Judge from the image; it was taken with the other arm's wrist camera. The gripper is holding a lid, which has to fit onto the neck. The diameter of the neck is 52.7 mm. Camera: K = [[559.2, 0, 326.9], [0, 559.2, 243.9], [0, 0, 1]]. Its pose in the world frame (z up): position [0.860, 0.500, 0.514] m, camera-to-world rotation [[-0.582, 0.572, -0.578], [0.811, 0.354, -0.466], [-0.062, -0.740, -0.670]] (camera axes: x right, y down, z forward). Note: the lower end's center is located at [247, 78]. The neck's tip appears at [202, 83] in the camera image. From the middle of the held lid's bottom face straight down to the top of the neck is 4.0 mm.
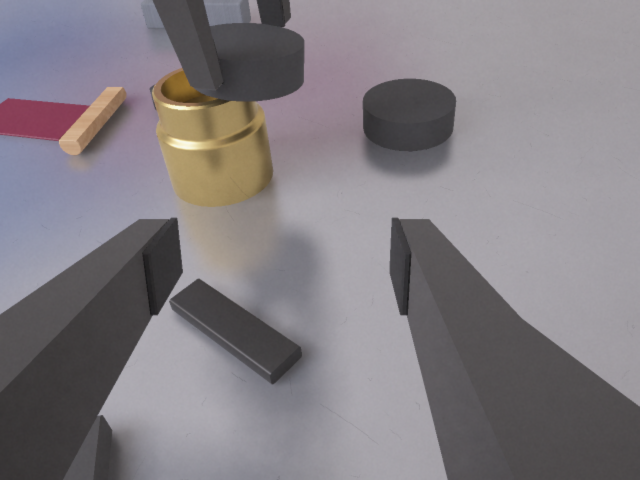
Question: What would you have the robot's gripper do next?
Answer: Tilt the lid's tail end 6.9° to the left and 3.4° nearer to the camera, pivoting on its lower end. Move the lid 23.2 mm to the left and 12.0 mm further from the camera. Then guide it straight on.
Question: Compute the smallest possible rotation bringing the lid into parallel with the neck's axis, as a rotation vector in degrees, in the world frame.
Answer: [2, 7, 0]
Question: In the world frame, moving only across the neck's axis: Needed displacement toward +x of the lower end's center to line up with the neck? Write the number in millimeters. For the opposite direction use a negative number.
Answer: 9.4
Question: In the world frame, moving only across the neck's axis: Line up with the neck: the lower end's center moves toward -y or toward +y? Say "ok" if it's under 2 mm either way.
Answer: -y
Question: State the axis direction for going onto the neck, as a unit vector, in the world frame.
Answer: [0.00, 0.00, -1.00]
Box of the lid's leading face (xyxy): [190, 59, 303, 101]
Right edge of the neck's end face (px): [249, 75]
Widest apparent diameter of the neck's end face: 97 px
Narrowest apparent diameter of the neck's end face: 42 px
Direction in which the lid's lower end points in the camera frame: [-0.04, 0.79, 0.61]
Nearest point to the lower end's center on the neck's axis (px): [200, 76]
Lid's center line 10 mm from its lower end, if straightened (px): [244, 60]
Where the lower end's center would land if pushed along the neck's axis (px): [248, 86]
